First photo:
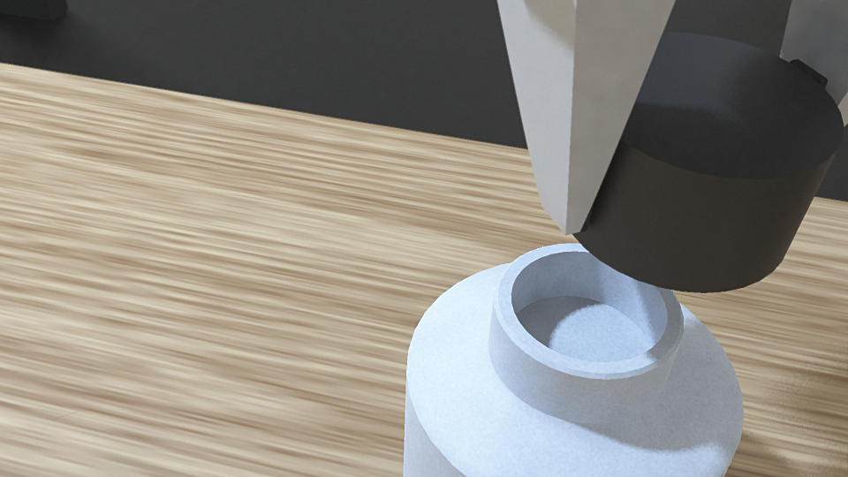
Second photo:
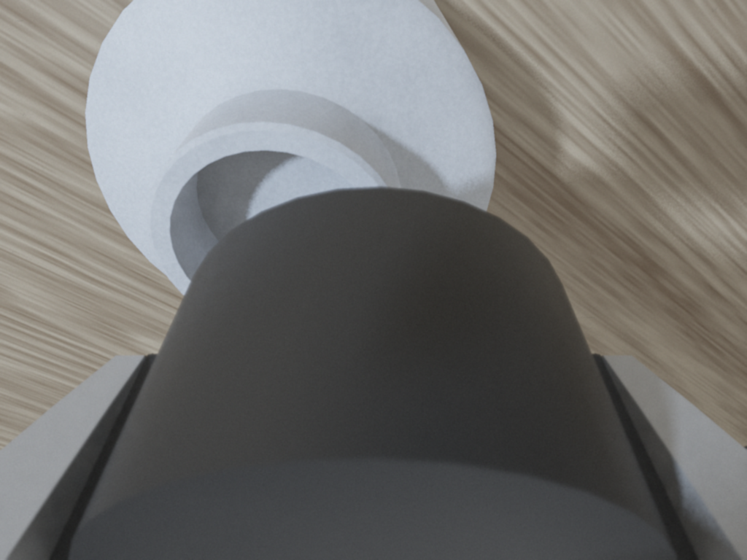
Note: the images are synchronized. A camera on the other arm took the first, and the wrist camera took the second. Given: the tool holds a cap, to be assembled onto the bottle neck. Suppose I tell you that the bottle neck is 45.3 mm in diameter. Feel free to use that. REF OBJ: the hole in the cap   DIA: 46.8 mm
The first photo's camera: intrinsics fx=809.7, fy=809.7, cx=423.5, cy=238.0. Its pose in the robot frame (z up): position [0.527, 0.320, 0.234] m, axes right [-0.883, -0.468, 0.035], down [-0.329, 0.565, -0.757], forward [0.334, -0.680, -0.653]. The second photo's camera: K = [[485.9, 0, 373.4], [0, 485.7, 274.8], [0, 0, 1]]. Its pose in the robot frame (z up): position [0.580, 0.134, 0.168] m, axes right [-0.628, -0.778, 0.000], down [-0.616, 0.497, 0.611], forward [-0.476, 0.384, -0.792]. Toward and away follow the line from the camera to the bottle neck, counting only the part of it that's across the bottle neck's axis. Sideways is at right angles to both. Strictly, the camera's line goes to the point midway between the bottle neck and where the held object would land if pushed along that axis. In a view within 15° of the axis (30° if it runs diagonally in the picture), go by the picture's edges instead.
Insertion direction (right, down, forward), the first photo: [-0.03, 0.76, 0.65]
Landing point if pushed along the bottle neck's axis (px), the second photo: [375, 250]
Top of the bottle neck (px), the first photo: [588, 302]
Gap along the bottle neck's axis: 2.38 cm

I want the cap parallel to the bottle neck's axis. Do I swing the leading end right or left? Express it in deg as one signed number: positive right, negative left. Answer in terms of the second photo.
-0.4
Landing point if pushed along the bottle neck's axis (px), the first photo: [648, 285]
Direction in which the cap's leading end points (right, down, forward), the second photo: [0.02, -0.65, 0.76]
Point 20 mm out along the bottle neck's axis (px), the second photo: [256, 328]
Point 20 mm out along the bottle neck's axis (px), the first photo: [603, 239]
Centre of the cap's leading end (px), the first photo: [671, 210]
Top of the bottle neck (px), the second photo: [277, 249]

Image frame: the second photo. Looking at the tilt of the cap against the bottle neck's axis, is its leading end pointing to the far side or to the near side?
Near side

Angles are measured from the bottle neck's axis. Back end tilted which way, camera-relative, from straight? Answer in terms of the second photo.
Away from the camera.
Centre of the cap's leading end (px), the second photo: [375, 348]
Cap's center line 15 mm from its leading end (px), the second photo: [374, 448]
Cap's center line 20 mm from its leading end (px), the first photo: [695, 139]

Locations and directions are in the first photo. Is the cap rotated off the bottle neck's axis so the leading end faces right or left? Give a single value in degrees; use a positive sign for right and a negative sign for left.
-1.4

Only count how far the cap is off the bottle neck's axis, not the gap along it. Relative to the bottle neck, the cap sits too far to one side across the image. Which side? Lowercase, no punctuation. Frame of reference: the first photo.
right

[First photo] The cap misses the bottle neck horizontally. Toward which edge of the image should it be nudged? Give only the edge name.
left

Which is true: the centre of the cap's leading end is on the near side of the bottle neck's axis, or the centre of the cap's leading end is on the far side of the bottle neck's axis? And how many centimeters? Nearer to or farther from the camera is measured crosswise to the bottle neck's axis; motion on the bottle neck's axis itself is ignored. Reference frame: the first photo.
1.18 cm to the far side

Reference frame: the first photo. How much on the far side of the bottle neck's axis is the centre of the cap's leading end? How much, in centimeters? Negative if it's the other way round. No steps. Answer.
1.18
